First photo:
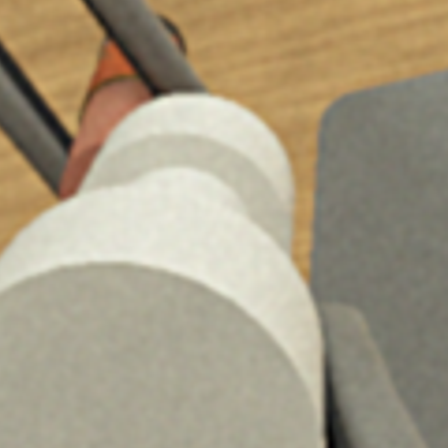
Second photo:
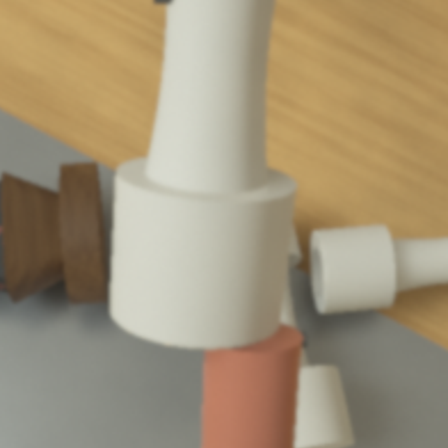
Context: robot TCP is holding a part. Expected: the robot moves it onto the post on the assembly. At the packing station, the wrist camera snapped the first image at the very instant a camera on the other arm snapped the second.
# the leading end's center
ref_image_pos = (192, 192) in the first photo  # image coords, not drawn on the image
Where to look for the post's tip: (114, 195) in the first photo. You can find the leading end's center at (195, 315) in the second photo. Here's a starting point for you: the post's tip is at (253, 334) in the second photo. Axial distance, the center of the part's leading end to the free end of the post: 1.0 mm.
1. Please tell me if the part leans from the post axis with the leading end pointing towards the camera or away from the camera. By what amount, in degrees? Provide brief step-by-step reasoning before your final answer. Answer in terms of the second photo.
Leading end at (195, 315)
30 mm back along its center line: (211, 114)
If it were straight, that would be at (200, 111)
The difference has a component of 1.3 px towards the camera
At about 1.09 px/mm, that's 1.3 / 1.09 = 1.2 mm
Its back end leans asin(1.2 / 30) = 2° that way, so its leading end points away from the camera
=> away, 2°
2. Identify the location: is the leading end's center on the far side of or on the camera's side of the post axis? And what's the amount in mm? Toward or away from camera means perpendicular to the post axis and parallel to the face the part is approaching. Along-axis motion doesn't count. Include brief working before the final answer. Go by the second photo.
The second photo: leading end at (195, 315), post at (253, 334)
The first photo: leading end at (192, 192), post at (114, 195)
Let g be the gap along the axis, d the offset away from the second photo's camera, and s the offset to the right in the second photo
s ≈ -8.7 mm
In the second photo it looks 2.6 mm out along the axis: 0.94 g + 0.35 d + 0.01 s = 2.6
In the first photo it looks 9.6 mm across the axis (right is positive): 0.71 d - 0.7 s = 9.6
Solving: g = 1.0 mm, d = 4.9 mm
=> far side, 4.9 mm
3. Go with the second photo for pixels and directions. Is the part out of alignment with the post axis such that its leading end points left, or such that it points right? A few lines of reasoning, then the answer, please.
Leading end at (195, 315)
30 mm back along its center line: (211, 114)
If it were straight, that would be at (200, 111)
The difference has a component of 12.0 px right
At about 7.2 px/mm, that's 12.0 / 7.2 = 1.7 mm
Its back end leans asin(1.7 / 30) = 3° that way, so its leading end points left
=> left
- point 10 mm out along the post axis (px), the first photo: (110, 217)
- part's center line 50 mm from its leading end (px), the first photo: (153, 327)
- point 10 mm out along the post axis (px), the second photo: (256, 269)
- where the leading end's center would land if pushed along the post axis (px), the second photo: (195, 321)
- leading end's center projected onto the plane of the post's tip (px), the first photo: (192, 190)
